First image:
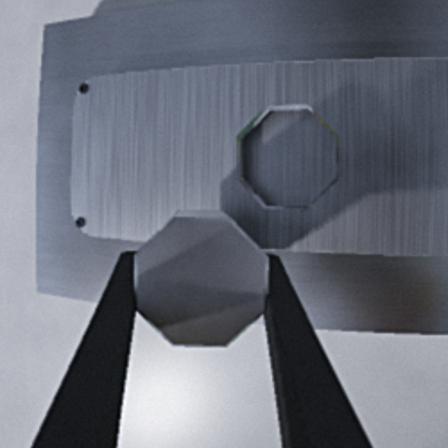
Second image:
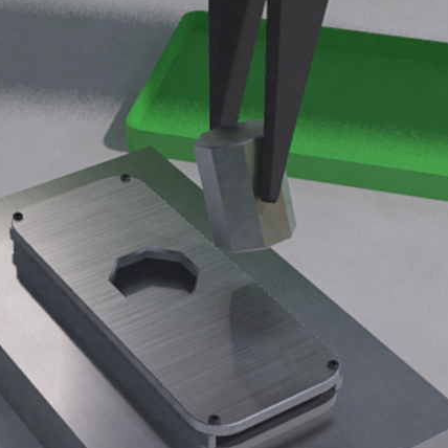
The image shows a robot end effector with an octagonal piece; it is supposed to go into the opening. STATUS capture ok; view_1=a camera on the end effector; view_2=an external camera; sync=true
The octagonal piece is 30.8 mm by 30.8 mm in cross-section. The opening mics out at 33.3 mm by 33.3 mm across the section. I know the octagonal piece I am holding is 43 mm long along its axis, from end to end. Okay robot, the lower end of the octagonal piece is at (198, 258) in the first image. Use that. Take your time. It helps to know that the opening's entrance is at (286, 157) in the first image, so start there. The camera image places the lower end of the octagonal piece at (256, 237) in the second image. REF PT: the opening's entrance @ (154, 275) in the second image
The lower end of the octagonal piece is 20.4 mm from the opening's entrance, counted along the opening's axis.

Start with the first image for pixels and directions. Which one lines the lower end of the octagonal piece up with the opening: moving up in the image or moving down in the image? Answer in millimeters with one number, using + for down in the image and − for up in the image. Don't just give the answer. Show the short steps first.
Leading end at (198, 258), opening at (286, 157)
Gap along the axis ≈ 20.4 mm
Pushed straight in, it lands at (219, 249)
Its miss has a component of 79.4 px down in the image
Scale that way ≈ 2.91 px/mm
Offset = 79.4 / 2.91 = 27.3 mm
Answer: -27.3
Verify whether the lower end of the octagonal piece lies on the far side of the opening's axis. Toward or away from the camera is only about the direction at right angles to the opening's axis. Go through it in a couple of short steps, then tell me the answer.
The first image: leading end at (198, 258), opening at (286, 157)
The second image: leading end at (256, 237), opening at (154, 275)
Let g be the gap along the axis, d the offset away from the first image's camera, and s the offset downward in the first image
s ≈ 27.3 mm
In the first image it looks 19.1 mm out along the axis: 0.2 g + 0.89 d - 0.41 s = 19.1
In the second image it looks 14.9 mm out along the axis: 0.79 g - 0.44 d + 0.43 s = 14.9
Solving: g = 20.4 mm, d = 29.5 mm
Answer: yes
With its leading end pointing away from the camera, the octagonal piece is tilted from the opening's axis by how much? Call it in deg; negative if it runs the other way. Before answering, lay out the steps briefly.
Leading end at (198, 258)
30 mm back along its center line: (200, 274)
If it were straight, that would be at (157, 274)
The difference has a component of 39.1 px towards the camera
At about 3.54 px/mm, that's 39.1 / 3.54 = 11.0 mm
Its rear end leans asin(11.0 / 30) = 22° that way, so its leading end points away from the camera
Answer: 22
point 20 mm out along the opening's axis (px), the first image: (273, 154)
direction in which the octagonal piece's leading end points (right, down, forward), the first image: [-0.01, 0.05, 1.00]
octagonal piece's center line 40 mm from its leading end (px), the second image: (235, 141)
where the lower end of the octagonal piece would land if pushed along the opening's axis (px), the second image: (254, 277)
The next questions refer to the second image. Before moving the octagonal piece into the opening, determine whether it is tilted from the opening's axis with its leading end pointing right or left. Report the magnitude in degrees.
right, 13°
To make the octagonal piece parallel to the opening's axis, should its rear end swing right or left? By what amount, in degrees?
right, 13°
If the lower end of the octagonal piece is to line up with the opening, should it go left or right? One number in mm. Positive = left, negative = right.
40.0
